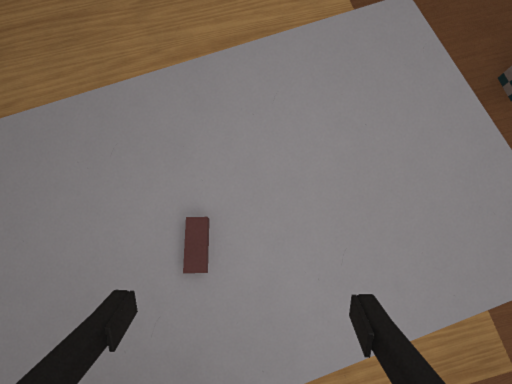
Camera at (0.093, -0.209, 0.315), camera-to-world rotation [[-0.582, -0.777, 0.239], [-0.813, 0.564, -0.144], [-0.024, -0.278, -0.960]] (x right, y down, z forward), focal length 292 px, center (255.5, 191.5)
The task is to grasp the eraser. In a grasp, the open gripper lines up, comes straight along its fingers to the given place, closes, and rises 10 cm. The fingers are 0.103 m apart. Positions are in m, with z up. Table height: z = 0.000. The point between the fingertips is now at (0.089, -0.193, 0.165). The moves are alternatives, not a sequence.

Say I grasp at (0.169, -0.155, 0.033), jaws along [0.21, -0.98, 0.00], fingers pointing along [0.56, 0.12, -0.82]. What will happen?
The fingers miss it, and close on air.

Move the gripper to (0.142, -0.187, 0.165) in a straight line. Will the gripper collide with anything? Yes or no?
No

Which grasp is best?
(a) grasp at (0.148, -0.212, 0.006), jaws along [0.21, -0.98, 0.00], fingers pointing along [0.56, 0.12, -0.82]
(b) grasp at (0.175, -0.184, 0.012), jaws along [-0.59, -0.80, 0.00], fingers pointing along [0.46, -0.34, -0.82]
(b)

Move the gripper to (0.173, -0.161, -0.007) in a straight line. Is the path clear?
No

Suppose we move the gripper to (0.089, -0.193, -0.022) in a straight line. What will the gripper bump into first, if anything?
The table

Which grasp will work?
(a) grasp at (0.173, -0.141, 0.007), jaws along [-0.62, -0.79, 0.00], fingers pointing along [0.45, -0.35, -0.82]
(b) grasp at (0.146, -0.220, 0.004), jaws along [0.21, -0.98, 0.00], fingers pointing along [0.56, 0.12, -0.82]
(a)

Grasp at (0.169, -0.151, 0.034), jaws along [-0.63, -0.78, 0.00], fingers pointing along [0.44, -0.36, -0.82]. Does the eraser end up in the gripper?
No

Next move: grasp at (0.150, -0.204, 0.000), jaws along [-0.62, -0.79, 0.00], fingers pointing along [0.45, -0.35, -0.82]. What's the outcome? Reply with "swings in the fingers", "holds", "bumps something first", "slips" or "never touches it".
bumps something first
